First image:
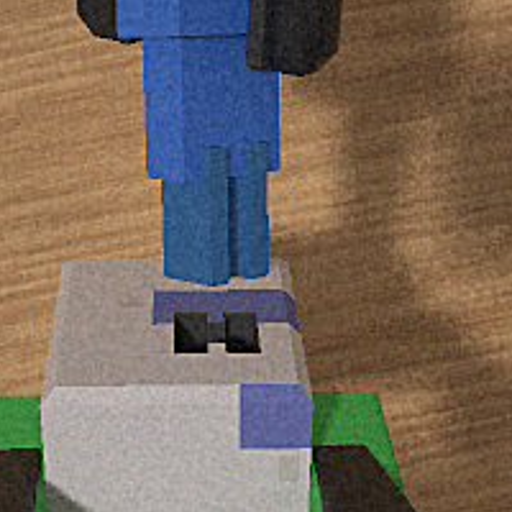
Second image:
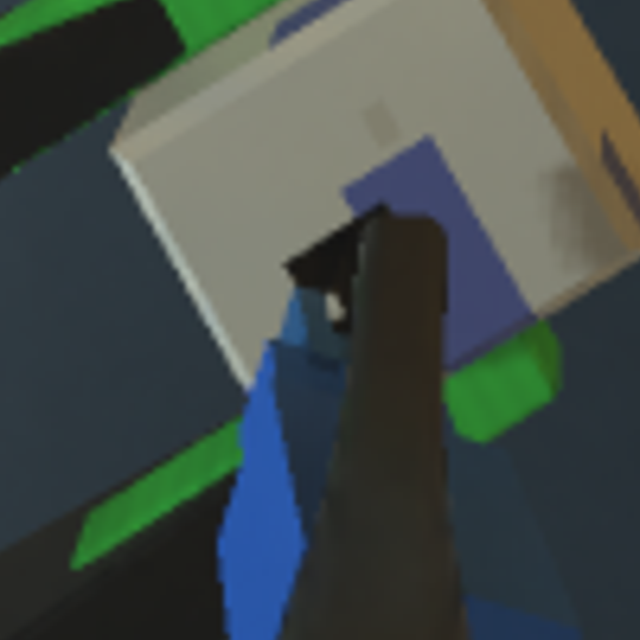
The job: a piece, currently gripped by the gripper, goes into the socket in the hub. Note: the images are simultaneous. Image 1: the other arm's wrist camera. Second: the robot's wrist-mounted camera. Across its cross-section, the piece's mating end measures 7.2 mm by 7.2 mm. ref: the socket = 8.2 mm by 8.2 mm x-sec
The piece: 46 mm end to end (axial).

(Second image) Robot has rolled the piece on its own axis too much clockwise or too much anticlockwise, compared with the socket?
anticlockwise
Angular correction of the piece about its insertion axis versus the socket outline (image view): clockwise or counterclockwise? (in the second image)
clockwise
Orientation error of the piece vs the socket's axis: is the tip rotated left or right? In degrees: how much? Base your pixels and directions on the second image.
Left, 10°
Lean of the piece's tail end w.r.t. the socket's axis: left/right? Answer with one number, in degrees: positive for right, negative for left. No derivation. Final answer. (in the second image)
10
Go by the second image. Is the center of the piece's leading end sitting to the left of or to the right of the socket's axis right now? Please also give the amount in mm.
Left, 1.6 mm
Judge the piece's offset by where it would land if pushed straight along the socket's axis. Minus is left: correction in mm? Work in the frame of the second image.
1.6 mm
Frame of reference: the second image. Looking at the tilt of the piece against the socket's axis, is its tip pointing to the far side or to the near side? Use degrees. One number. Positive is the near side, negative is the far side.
-12
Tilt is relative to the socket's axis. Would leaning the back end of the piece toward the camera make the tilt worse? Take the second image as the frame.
Yes
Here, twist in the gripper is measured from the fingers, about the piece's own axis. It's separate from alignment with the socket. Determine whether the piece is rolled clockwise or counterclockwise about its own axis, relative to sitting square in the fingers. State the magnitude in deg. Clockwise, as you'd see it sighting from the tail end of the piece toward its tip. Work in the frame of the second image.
Clockwise, 16°
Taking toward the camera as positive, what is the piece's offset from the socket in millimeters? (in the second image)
-1.4 mm
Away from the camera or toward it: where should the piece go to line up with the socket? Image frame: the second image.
Toward it
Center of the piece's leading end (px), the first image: (216, 277)
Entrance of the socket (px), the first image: (216, 332)
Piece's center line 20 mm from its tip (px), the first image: (212, 65)
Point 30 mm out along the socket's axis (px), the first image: (217, 39)
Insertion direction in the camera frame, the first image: [0.01, 0.87, 0.50]
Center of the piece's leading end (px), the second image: (326, 355)
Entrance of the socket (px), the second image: (364, 286)
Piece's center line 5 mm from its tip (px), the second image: (333, 383)
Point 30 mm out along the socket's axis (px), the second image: (307, 546)
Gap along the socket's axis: 7.3 mm
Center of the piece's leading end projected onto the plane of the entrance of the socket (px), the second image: (339, 300)
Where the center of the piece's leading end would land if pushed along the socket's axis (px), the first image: (215, 342)
